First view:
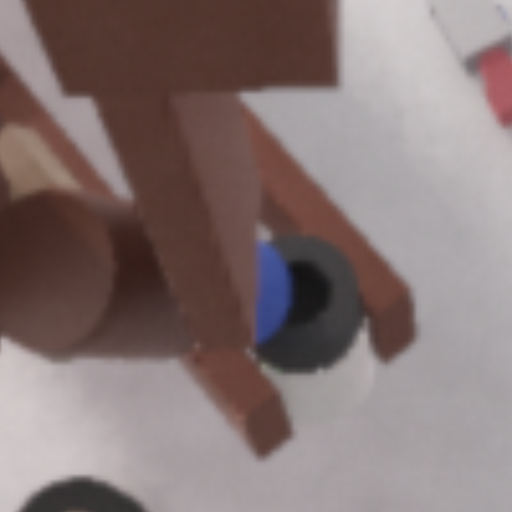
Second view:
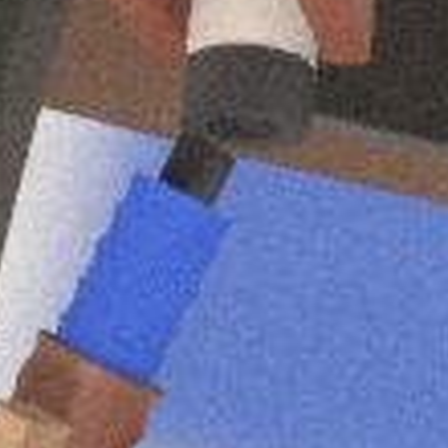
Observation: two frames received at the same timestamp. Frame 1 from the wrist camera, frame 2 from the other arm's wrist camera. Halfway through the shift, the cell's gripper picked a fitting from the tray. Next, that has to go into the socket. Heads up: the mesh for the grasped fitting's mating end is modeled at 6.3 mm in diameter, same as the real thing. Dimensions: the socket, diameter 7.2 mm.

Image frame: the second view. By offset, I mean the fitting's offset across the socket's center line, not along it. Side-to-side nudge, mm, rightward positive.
3.4 mm
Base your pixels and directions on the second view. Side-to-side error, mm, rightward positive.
-3.4 mm
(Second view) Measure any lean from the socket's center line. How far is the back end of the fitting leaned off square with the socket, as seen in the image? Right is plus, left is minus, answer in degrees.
-23°
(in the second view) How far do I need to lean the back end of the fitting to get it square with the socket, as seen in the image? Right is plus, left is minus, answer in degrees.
23°
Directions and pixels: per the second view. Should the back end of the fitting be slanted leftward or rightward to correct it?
It should be slanted rightward.
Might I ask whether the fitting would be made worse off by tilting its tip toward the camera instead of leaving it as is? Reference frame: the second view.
Yes
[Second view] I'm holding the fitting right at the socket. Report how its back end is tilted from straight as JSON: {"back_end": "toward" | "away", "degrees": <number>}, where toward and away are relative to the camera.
{"back_end": "away", "degrees": 11}
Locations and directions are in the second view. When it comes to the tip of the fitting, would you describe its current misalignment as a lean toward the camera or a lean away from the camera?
Toward
